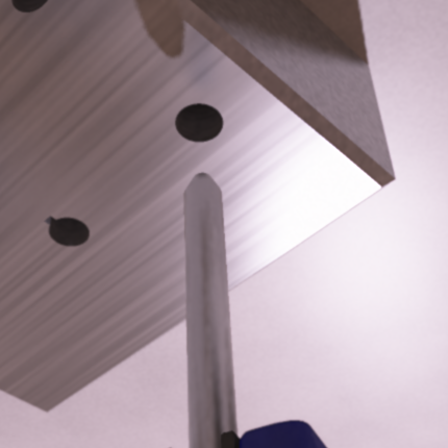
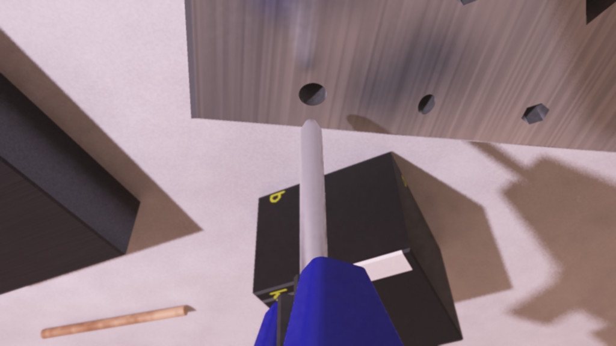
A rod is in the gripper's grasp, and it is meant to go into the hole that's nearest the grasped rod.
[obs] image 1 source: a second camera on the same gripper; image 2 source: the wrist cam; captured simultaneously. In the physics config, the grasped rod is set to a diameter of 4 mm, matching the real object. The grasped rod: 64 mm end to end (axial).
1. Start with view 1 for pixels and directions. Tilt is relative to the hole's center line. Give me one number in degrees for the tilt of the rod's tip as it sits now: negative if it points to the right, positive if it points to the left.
+2°
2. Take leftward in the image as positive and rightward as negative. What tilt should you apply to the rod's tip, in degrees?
-2°
